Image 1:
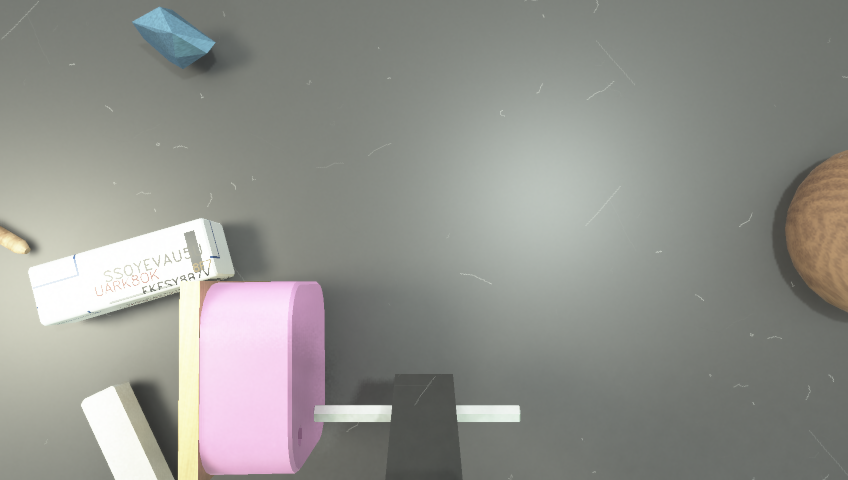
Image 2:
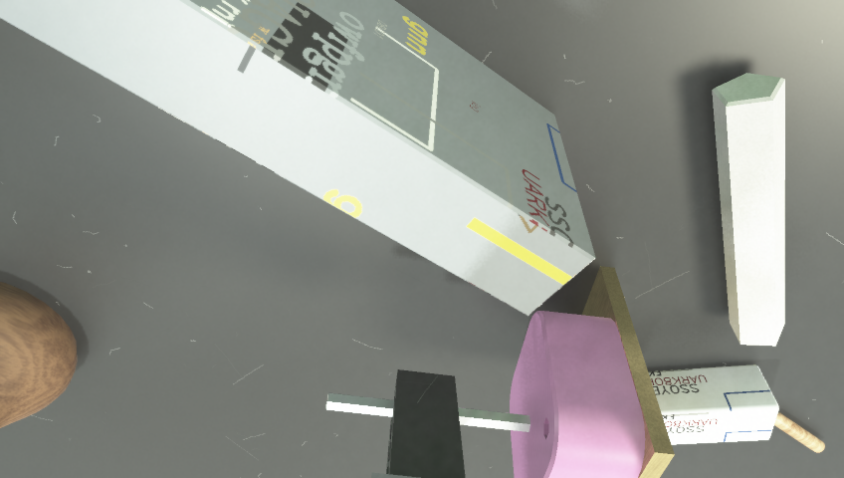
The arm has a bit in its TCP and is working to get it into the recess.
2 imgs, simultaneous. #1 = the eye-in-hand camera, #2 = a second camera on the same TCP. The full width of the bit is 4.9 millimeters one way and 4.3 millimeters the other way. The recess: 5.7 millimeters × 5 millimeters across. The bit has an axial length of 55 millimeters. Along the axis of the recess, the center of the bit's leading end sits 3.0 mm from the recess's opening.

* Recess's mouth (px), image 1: (299, 435)
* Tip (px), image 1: (314, 413)
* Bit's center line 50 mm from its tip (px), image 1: (500, 413)
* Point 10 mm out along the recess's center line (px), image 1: (338, 434)
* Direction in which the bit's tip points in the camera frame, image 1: [-1.00, 0.00, 0.00]
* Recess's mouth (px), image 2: (546, 428)
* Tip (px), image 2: (529, 423)
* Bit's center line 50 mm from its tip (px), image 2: (346, 403)
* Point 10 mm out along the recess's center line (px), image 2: (508, 424)
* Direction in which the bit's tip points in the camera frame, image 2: [0.99, 0.12, 0.04]
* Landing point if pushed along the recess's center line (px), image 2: (540, 424)
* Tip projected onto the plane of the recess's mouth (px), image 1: (303, 413)

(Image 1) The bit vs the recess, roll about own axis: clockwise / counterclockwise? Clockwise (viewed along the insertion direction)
Counterclockwise

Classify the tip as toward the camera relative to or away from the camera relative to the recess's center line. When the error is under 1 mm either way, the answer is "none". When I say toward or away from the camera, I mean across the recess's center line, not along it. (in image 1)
Away

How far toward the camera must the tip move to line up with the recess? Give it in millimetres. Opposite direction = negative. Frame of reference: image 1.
3.1

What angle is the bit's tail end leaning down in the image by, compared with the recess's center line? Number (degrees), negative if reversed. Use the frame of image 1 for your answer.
1

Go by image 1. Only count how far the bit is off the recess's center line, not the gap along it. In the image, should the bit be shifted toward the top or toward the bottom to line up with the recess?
Toward the bottom

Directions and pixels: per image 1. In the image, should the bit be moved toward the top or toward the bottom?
Bottom

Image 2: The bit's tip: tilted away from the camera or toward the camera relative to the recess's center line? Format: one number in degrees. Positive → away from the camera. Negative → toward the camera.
1

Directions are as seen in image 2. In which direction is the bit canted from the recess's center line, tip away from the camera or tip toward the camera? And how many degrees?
Away, 1°

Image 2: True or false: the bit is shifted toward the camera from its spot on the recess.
False

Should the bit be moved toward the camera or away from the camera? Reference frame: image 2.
toward the camera
